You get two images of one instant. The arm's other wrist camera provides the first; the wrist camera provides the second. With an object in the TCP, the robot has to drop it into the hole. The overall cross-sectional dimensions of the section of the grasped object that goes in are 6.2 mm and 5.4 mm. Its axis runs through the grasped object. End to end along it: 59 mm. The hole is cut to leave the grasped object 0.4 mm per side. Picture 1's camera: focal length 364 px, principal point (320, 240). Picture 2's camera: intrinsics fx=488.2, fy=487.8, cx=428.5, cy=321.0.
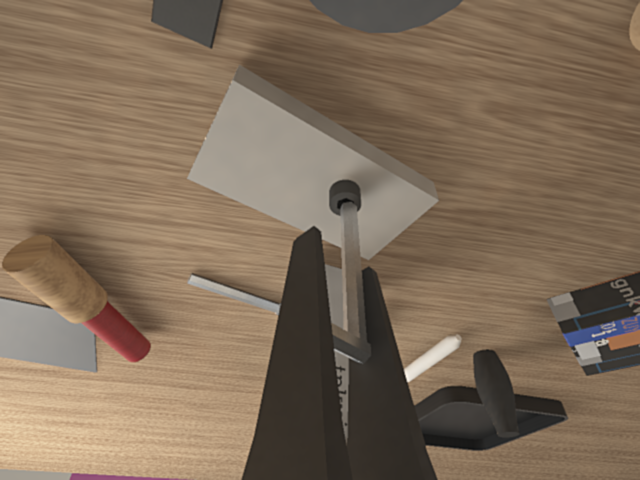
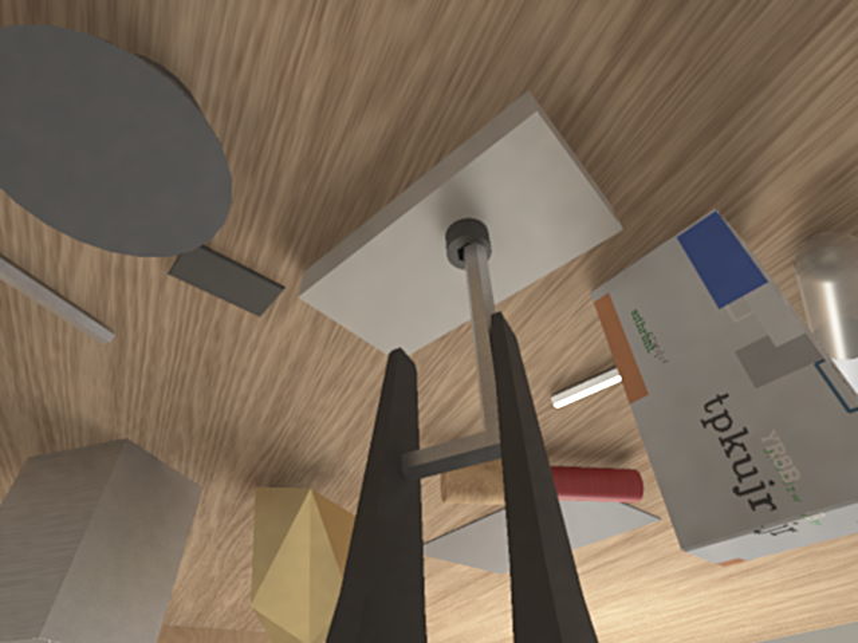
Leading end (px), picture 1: (348, 207)
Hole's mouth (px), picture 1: (345, 204)
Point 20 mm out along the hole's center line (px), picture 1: (347, 245)
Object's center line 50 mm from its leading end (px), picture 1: (354, 328)
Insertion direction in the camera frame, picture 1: [0.02, -0.74, 0.68]
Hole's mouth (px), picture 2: (469, 253)
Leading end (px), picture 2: (474, 250)
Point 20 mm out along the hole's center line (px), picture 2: (475, 307)
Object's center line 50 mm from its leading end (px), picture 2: (496, 415)
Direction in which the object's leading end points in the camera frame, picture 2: [-0.02, -0.74, 0.68]
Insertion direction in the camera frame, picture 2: [-0.02, -0.74, 0.68]
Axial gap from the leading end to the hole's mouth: 0 mm
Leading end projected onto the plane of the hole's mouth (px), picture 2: (474, 250)
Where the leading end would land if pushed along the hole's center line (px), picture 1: (348, 206)
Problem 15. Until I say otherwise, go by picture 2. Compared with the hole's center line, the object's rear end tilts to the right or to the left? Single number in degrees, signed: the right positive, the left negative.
0.0
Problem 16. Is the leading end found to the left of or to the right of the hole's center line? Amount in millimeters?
Right, 1 mm
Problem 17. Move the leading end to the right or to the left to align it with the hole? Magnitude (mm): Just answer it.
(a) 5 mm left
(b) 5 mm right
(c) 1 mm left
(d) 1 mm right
c
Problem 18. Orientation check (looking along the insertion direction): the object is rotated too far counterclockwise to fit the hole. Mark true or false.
False
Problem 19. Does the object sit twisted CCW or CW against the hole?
It sits twisted 13.3° CW.
